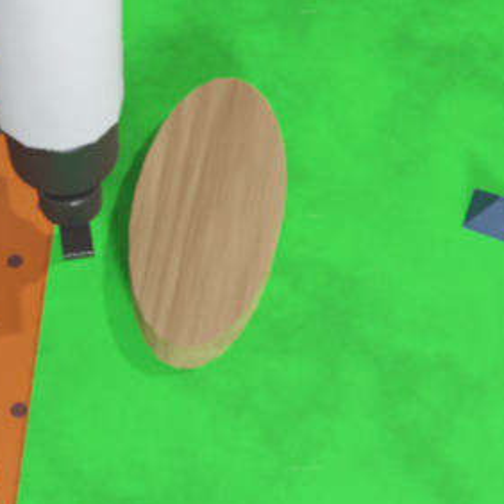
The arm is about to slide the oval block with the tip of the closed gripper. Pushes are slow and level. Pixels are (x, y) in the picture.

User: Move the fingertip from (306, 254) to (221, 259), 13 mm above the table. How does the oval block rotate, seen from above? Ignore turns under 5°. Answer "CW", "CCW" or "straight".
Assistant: CW
